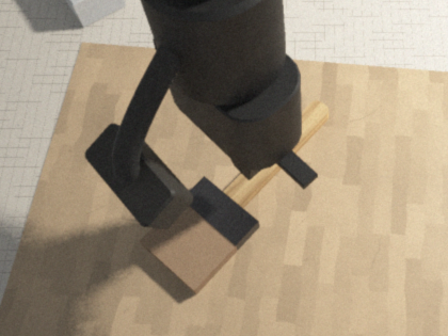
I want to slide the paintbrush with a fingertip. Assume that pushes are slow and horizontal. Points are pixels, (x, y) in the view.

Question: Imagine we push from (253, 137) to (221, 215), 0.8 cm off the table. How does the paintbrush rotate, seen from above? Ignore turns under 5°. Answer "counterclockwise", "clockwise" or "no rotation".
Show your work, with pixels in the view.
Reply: In the view, it goes mostly down.
The center of mass is at (230, 203).
The push's line passes through the center of mass.
Pushing down, through the center of mass, slides it with almost no turn.
Answer: no rotation
